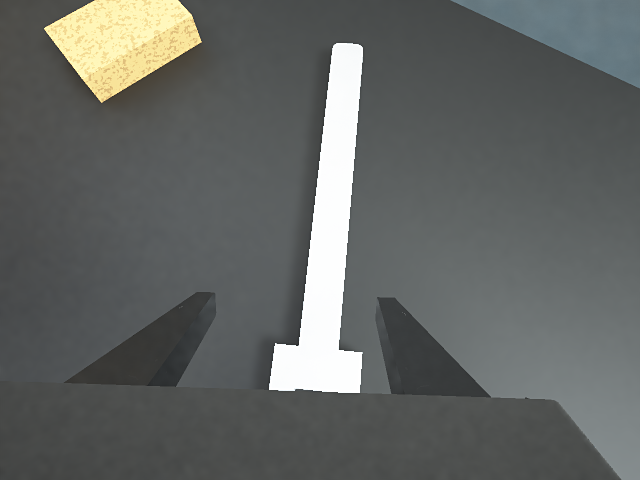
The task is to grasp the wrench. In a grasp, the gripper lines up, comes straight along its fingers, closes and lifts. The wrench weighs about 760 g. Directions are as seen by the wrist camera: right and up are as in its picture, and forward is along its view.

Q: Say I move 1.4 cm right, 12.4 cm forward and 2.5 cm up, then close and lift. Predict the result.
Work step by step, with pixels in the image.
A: Open fingertips: (286, 234) and (370, 236)
Their height above the table: 0.9 cm
Way in: clear.
The fingers overlap it by 0.8 cm from their tips.
Width at the pads: 2.3 cm
Once gripped, the pads press on it about 5° from head-on.
Weight: about 760 g
Center of mass: (329, 234)
The pads can hold that.
Answer: It's held firmly, and lifts cleanly.

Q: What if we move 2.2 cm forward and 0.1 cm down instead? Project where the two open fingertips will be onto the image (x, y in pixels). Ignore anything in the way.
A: (230, 296) and (369, 300)

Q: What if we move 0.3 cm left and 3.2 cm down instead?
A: (207, 397) and (367, 403)

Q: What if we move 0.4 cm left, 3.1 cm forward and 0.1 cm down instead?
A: (224, 294) and (355, 298)

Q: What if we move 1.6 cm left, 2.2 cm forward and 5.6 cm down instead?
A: (189, 436) and (326, 441)
